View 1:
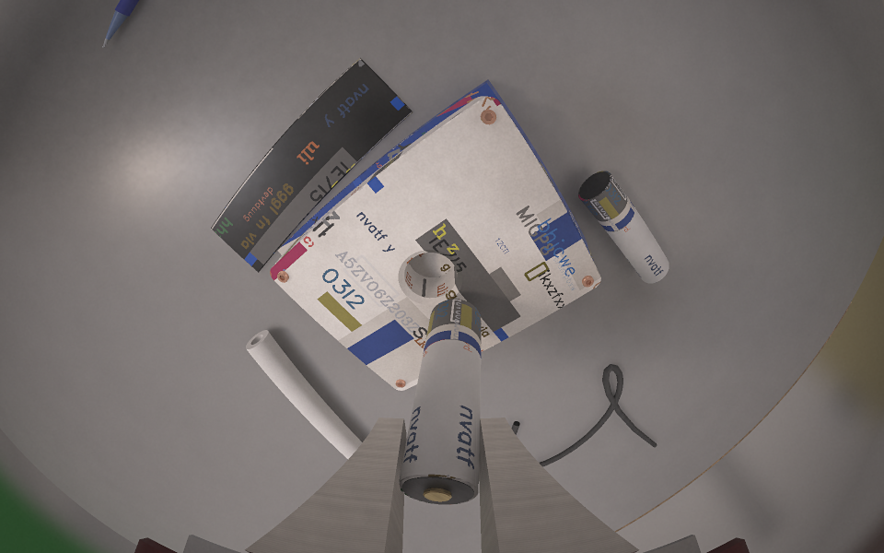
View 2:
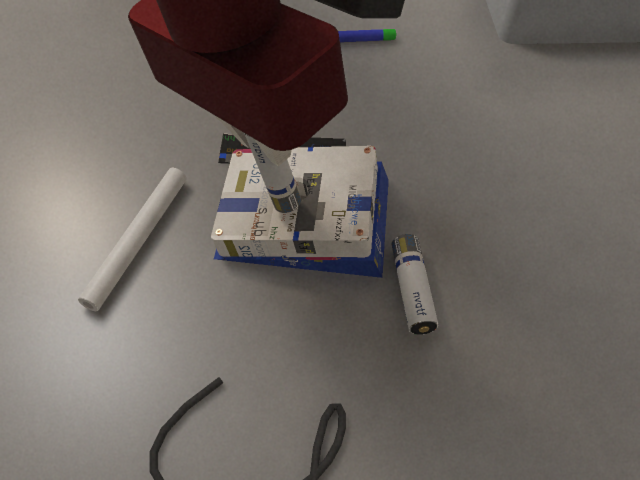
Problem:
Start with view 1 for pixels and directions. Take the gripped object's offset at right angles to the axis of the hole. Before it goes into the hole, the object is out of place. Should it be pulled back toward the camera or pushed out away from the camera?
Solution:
Pulled back

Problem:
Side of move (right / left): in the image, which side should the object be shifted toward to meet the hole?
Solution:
Left

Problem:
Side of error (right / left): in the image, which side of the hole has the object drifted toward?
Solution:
Right

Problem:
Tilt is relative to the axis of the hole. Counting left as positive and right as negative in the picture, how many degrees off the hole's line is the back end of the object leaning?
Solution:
5°
